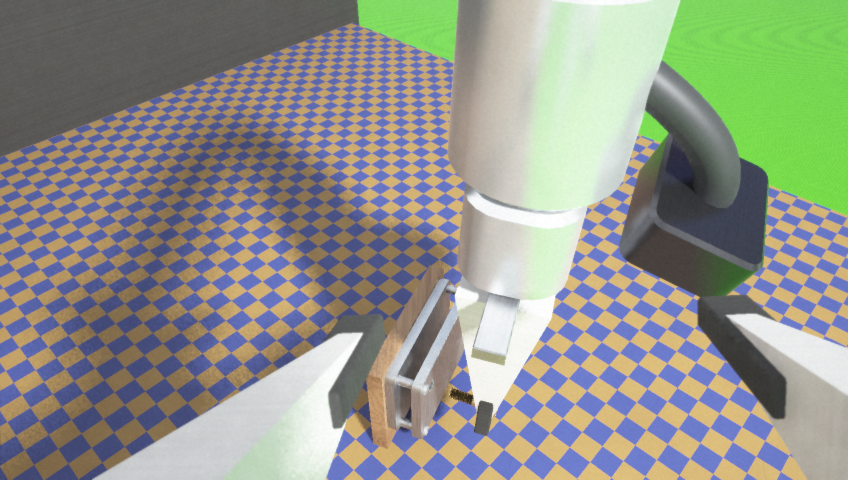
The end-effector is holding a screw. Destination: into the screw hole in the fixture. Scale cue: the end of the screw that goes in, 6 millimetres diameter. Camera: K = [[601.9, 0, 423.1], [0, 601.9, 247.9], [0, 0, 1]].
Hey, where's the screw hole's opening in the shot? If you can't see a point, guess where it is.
(431, 385)
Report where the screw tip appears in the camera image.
(450, 392)
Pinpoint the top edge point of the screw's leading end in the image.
(452, 387)
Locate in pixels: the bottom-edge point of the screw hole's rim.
(429, 391)
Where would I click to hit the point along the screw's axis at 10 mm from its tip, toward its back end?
(468, 398)
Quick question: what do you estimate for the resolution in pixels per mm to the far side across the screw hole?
0.4
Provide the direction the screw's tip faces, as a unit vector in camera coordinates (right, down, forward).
[-0.93, -0.27, 0.24]
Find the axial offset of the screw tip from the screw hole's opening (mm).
11.2
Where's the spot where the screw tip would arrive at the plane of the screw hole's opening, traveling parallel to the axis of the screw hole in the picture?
(431, 385)
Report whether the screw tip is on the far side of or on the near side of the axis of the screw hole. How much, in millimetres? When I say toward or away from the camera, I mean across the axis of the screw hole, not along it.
Hard to tell from this view: somewhere between 2.0 mm to the near side and 9.0 mm to the far side. I'd look again from closer, or from another side.
